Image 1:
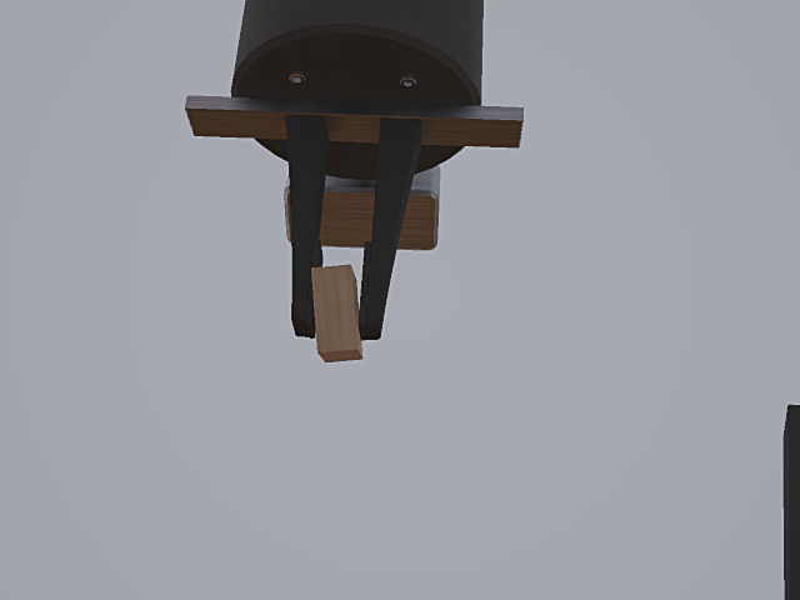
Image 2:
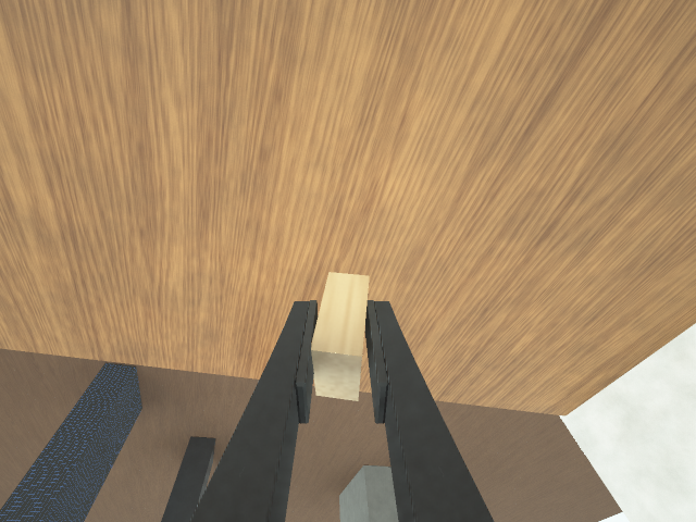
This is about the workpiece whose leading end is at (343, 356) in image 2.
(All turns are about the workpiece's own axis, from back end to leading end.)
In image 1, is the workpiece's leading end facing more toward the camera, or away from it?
toward

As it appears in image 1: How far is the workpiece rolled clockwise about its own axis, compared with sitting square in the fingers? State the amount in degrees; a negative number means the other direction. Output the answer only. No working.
-8
